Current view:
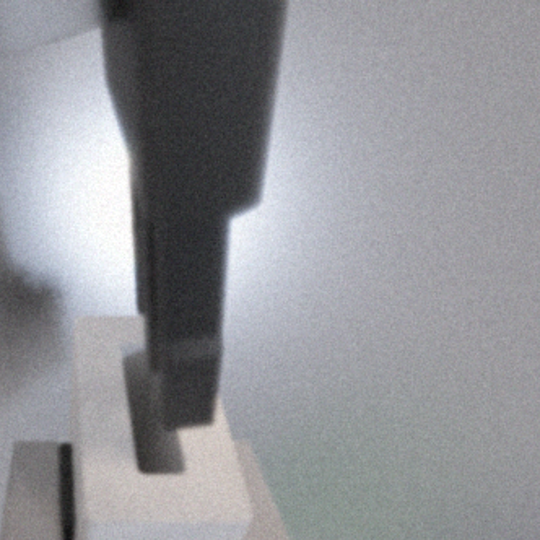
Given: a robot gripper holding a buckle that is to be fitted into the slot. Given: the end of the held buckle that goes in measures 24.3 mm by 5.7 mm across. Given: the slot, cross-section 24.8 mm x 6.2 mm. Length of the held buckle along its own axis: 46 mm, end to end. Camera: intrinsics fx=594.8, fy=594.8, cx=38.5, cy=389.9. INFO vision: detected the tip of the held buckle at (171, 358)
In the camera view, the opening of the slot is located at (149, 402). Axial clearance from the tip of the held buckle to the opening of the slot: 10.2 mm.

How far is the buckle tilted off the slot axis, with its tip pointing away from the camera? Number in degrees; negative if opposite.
6
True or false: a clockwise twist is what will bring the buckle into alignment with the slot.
True
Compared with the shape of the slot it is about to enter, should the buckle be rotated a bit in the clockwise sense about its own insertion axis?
Yes
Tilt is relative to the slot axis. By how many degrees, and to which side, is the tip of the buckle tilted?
8° to the right
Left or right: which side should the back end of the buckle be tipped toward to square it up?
Right
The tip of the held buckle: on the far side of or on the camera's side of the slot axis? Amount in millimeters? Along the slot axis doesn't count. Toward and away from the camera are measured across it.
1.7 mm to the camera's side
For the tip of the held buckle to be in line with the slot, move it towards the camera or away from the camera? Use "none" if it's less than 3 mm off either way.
none
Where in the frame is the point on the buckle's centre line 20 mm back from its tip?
(170, 221)
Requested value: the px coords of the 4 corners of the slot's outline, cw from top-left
(119, 343), (159, 343), (187, 474), (137, 474)
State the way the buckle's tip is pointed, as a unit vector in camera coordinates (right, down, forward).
[0.17, 0.64, 0.75]
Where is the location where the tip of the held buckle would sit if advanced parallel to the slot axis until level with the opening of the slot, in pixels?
(159, 413)
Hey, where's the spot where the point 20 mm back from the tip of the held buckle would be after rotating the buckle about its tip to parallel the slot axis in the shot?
(202, 211)
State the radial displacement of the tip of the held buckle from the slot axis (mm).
2.3
